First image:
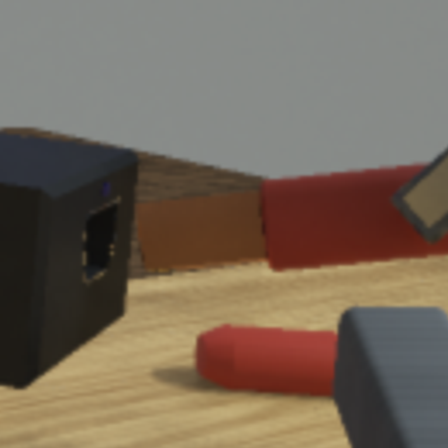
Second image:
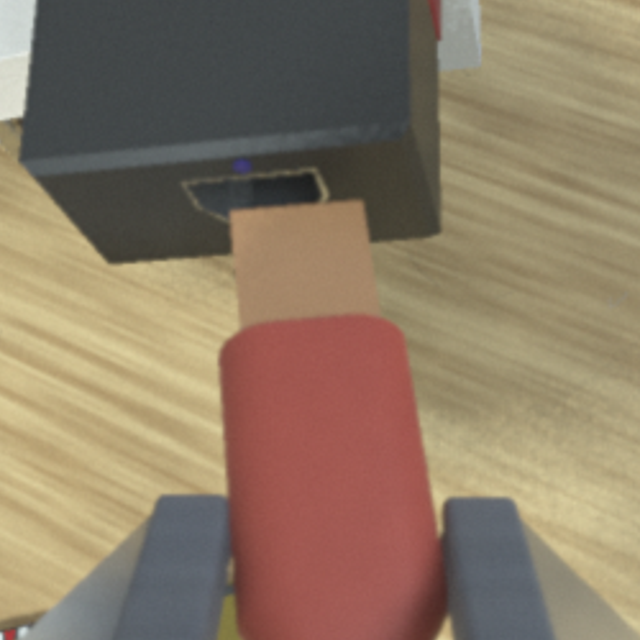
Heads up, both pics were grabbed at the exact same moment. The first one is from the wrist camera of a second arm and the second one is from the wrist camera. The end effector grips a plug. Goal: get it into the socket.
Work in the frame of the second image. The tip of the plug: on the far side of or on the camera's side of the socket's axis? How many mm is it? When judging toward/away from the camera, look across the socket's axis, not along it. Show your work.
The second image: tip at (297, 231), socket at (259, 197)
The first image: tip at (144, 239), socket at (99, 242)
Let g be the gap along the axis, d the offset away from the second image's camera, and s the offset to the right in the second image
s ≈ 4.7 mm
In the second image it looks 3.8 mm out along the axis: 0.87 g + 0.48 d - 0.01 s = 3.8
In the first image it looks -1.3 mm across the axis (down is positive): 1.0 d + 0.07 s = -1.3
Solving: g = 5.3 mm, d = -1.6 mm
Answer: 1.6 mm to the camera's side
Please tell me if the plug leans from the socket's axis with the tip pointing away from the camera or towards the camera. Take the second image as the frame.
away
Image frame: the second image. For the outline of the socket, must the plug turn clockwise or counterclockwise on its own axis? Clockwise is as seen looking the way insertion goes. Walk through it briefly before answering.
Across its tip, its midline runs from (233, 236) to (361, 225)
Matched to the socket, that would run from (235, 245) to (360, 216)
So it's rolled about 12° clockwise
Answer: counterclockwise
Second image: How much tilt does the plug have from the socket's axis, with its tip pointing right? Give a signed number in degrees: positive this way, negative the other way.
-6
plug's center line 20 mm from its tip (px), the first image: (282, 225)
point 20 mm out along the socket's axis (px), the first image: (235, 261)
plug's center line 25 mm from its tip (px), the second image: (318, 403)
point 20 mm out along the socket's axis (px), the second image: (254, 348)
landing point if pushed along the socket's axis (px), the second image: (298, 192)
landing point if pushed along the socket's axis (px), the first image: (109, 234)
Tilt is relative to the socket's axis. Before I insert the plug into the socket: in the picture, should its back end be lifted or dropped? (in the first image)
Dropped
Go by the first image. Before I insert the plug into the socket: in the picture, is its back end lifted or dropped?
Lifted
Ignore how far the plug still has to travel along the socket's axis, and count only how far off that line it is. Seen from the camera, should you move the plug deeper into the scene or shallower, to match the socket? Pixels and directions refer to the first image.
Shallower
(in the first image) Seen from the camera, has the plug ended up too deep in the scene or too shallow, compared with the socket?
Too deep
